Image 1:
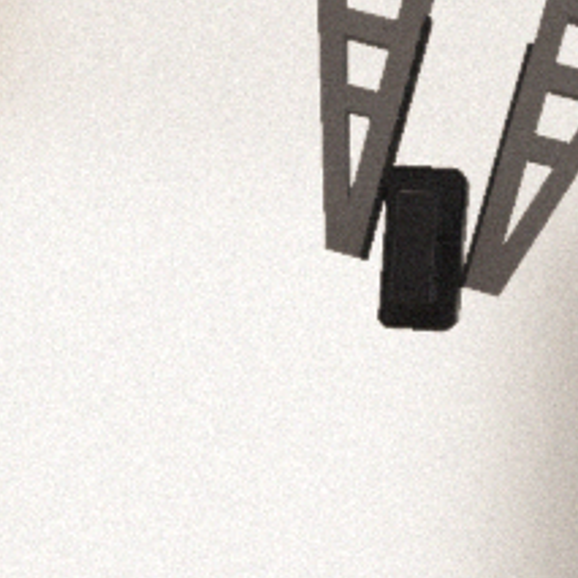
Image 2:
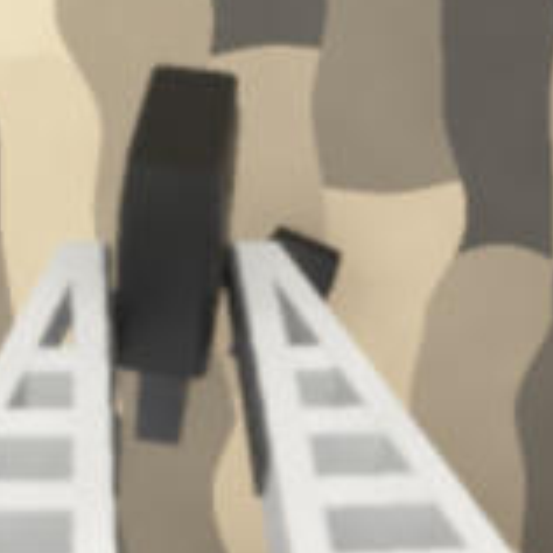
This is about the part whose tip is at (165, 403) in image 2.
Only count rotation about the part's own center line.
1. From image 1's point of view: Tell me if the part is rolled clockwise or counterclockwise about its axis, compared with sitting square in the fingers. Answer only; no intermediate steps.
counterclockwise
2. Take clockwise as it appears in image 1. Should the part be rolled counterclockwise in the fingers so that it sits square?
no
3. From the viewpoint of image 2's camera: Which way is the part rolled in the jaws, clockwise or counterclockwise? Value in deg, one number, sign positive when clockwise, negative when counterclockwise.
12
